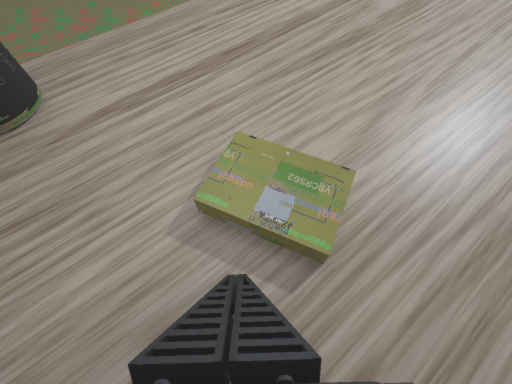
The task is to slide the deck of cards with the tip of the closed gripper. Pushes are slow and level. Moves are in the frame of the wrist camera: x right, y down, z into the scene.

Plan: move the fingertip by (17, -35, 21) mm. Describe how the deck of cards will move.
It slides along with almost no turn.

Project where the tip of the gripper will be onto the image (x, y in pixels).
(268, 208)

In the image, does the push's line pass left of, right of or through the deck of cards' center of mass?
Through it

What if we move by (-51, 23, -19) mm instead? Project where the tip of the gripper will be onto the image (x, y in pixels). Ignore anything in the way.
(117, 345)

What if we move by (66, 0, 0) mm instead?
(365, 279)

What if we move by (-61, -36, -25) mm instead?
(87, 212)

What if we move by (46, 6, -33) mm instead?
(349, 323)
